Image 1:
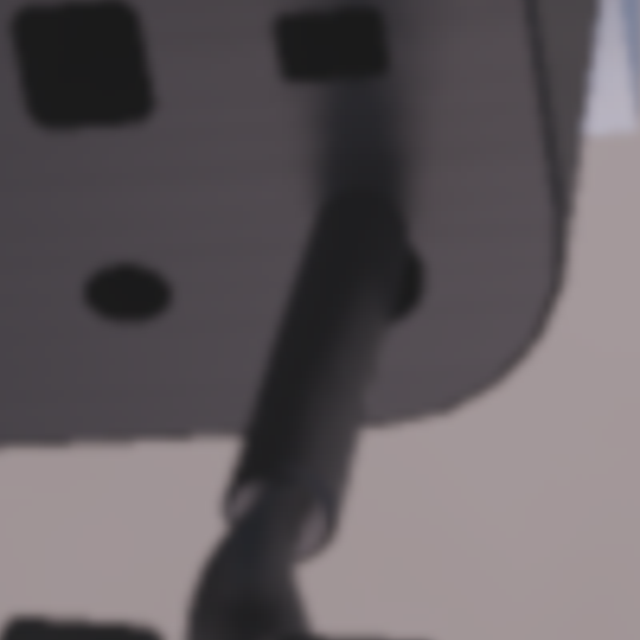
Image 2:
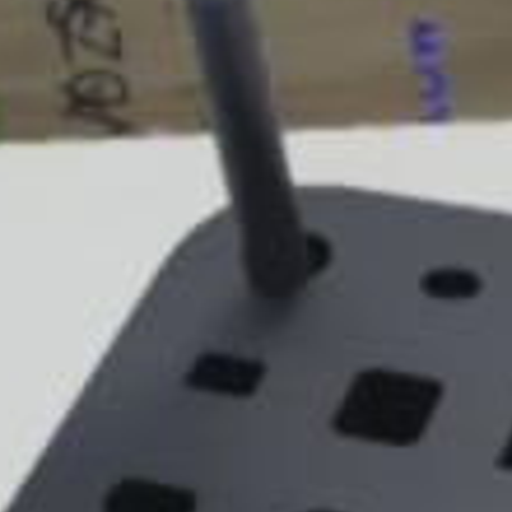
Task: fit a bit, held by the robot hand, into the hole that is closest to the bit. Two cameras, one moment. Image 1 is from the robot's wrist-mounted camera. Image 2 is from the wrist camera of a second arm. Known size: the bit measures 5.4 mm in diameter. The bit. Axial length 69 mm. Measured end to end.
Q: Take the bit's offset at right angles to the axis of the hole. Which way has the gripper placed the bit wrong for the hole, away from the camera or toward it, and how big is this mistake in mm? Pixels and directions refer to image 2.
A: Toward the camera, 2.4 mm.
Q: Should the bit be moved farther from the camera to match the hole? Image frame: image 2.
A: Yes
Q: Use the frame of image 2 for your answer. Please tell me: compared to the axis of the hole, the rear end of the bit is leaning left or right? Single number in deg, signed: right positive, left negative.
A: 0.0
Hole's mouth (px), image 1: (369, 277)
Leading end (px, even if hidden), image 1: (362, 230)
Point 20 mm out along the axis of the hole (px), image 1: (320, 455)
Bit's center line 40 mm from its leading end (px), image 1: (247, 629)
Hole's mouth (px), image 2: (295, 256)
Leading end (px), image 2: (280, 279)
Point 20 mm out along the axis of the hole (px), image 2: (253, 67)
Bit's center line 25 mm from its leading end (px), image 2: (225, 38)
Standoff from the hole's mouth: 0.1 mm
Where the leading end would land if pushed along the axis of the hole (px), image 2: (280, 280)
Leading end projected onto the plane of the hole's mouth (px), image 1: (362, 229)
